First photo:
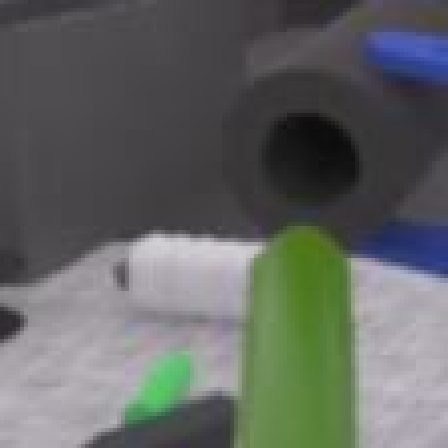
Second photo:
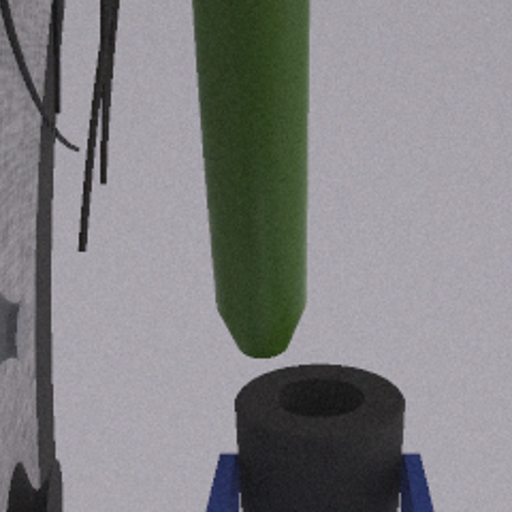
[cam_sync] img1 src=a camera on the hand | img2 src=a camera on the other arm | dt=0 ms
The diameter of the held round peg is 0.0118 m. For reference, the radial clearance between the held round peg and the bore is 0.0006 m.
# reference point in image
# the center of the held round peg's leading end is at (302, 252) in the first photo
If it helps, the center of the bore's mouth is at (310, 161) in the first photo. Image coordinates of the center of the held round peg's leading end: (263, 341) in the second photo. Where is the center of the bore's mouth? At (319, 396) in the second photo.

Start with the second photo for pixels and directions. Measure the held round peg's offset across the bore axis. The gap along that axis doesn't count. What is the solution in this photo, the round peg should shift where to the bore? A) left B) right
B
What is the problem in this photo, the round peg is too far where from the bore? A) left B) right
A
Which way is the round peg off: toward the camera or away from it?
Toward the camera, 3.1 mm.
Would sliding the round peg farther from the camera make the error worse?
No
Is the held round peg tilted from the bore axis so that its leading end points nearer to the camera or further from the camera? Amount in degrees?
further, 19°
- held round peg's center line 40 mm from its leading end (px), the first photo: (297, 426)
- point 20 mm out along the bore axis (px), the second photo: (319, 264)
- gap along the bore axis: 10.1 mm
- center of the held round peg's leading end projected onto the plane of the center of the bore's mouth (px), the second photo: (265, 407)
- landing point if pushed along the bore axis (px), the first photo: (329, 222)
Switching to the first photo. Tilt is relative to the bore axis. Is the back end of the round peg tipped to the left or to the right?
right
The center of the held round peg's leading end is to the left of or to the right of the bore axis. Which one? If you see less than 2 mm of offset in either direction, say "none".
right
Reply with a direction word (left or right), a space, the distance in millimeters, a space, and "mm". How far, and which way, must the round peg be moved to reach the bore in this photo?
left 2.5 mm
